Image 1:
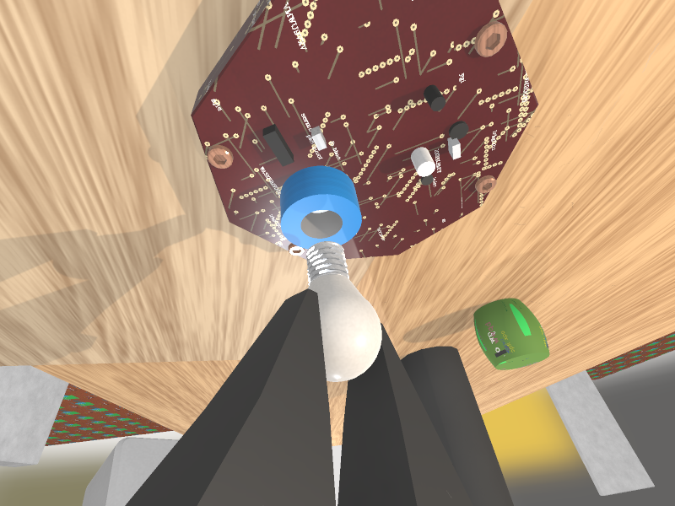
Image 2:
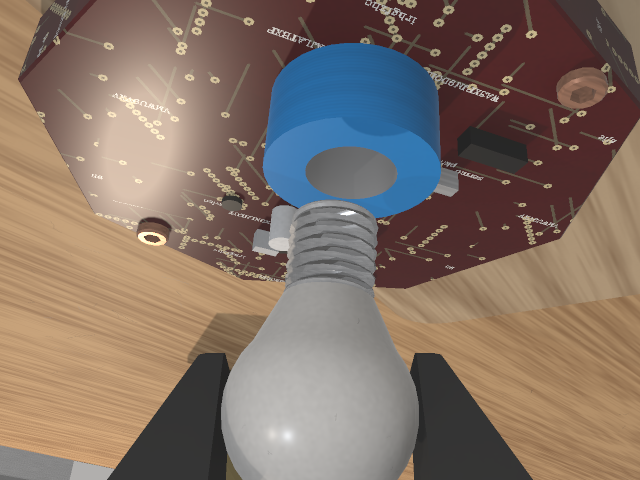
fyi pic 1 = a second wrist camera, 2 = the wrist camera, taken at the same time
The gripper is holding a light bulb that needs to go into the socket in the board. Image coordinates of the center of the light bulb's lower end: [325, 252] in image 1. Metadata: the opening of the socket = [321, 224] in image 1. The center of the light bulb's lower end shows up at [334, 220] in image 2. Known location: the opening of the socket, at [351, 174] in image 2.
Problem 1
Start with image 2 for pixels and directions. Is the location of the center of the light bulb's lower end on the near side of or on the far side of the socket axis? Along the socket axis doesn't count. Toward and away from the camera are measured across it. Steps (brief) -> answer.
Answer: Image 2: leading end at [334, 220], socket at [351, 174]
Image 1: leading end at [325, 252], socket at [321, 224]
Let g be the gap along the axis, d the offset away from image 2's camera, and s the offset to the right in image 2
s ≈ -2.0 mm
In image 2 it looks 6.4 mm out along the axis: 0.82 g + 0.57 d + 0.01 s = 6.4
In image 1 it looks 8.5 mm out along the axis: 0.74 g - 0.44 d - 0.51 s = 8.5
Solving: g = 9.1 mm, d = -1.8 mm
So: Near side
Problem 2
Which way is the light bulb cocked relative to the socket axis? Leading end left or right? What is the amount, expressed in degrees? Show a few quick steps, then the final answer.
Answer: Leading end at [334, 220]
30 mm back along its center line: [317, 446]
If it were straight, that would be at [321, 446]
The difference has a component of 4.1 px left
At about 8.73 px/mm, that's 4.1 / 8.73 = 0.5 mm
Its tail end leans asin(0.5 / 30) = 1° that way, so its leading end points right
So: Right, 1 deg
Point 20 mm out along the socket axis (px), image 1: [328, 277]
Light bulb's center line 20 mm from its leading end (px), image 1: [333, 311]
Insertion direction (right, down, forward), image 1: [-0.12, -0.79, 0.60]
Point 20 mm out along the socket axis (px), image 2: [345, 301]
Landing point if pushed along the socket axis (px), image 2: [337, 166]
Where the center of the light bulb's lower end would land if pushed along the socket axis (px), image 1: [322, 230]
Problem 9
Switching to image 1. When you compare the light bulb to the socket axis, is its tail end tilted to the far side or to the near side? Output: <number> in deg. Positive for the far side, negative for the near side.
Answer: 1
